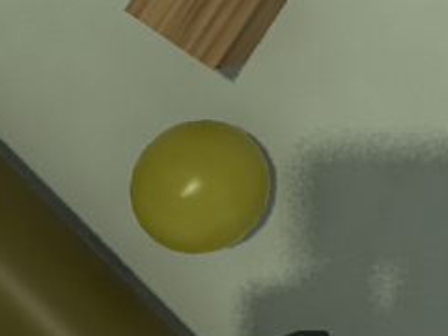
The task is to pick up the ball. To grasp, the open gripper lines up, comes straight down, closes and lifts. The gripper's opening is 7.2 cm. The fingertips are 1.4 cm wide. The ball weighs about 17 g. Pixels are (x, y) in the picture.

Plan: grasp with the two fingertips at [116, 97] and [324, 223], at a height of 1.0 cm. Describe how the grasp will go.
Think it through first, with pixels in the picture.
Way in: clear.
The fingers overlap it by 2.8 cm from their tips.
Width at the pads: 3.7 cm
Once gripped, the pads press on it head-on.
Weight: about 17 g
Center of mass: [201, 185], 0.6 cm horizontally from the middle of where it's gripped
The pads can hold that.
Answer: It's held firmly, and lifts cleanly.
